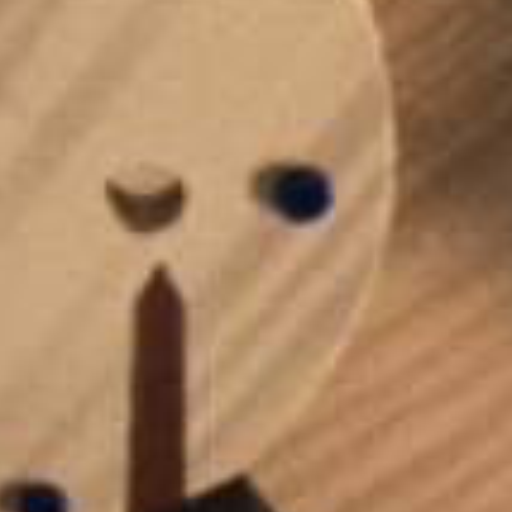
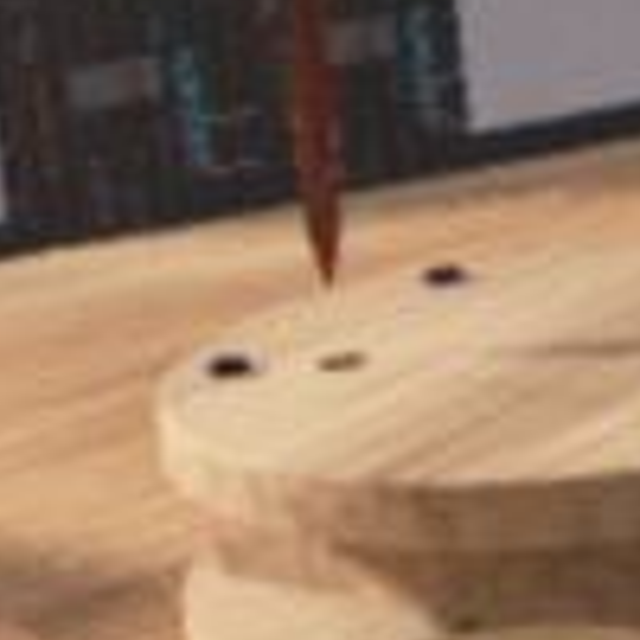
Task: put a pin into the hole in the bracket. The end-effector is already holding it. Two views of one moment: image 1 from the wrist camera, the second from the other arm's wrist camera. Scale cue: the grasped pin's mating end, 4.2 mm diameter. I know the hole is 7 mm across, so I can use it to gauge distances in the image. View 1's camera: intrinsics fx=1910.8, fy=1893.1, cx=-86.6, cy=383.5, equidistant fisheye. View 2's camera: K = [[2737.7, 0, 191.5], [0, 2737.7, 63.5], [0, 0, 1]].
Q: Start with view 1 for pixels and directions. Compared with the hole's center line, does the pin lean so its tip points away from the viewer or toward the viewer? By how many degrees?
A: toward, 1°
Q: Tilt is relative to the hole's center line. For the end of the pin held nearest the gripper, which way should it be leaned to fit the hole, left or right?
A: right
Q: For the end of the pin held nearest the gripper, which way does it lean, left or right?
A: left
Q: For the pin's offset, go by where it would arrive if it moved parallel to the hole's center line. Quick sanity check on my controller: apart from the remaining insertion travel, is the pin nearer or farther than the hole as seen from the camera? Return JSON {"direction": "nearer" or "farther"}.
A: {"direction": "farther"}
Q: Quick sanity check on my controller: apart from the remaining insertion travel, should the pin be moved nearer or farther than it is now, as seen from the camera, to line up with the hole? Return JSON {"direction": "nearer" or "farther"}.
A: {"direction": "nearer"}
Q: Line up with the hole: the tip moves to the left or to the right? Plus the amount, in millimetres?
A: left, 1.0 mm
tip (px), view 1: (159, 265)
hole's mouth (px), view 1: (144, 198)
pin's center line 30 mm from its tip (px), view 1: (156, 502)
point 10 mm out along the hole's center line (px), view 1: (147, 259)
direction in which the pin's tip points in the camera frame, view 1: [0.11, -0.59, 0.80]
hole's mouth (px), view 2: (346, 361)
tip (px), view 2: (329, 288)
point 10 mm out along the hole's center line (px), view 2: (335, 275)
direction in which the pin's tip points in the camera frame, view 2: [0.09, 0.99, 0.14]
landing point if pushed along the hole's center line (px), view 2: (337, 358)
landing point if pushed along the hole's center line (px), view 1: (157, 215)
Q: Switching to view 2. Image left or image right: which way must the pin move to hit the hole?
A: Image right
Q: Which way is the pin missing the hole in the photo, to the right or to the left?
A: It's missing it to the left.
